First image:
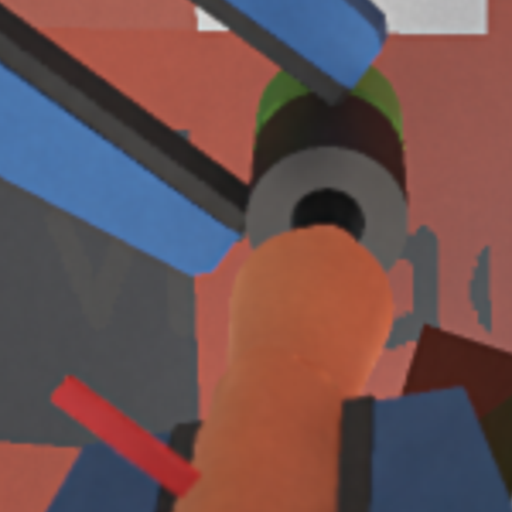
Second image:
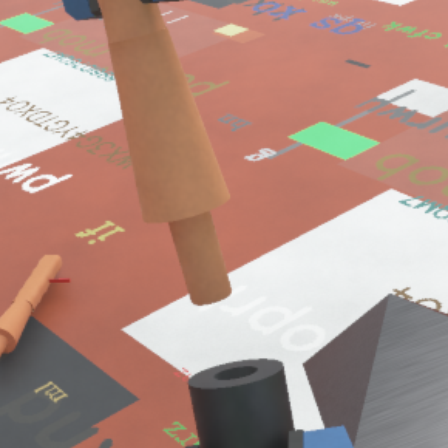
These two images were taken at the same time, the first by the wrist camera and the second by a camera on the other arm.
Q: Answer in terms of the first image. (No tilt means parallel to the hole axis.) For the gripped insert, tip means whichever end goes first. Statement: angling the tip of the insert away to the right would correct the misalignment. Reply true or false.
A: false

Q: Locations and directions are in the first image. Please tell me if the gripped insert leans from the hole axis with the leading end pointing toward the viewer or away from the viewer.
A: away

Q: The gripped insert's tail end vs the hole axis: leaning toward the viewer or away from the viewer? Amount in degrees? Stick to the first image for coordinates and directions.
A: 8° toward

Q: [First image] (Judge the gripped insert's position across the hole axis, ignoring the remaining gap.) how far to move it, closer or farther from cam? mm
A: farther, 1 mm

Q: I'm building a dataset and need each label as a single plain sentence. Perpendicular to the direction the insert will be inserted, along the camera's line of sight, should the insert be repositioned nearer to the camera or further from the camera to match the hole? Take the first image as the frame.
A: It should be repositioned further from the camera.
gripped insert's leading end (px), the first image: [324, 259]
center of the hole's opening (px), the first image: [327, 223]
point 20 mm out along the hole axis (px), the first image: [325, 338]
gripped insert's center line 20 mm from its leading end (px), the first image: [301, 346]
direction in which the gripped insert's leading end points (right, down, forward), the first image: [0.05, -0.22, 0.97]
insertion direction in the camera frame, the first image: [-0.01, -0.35, 0.94]
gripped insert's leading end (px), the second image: [212, 297]
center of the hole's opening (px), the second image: [235, 373]
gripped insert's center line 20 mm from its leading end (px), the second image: [167, 139]
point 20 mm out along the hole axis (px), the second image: [206, 215]
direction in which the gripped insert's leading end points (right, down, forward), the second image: [0.24, 0.92, 0.31]
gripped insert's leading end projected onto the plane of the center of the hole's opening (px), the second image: [226, 376]
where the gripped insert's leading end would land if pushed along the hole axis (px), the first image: [326, 205]

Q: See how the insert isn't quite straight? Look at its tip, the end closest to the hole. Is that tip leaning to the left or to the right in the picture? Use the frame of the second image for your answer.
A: Right

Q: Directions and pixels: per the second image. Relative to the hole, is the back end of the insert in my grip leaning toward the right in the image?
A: No
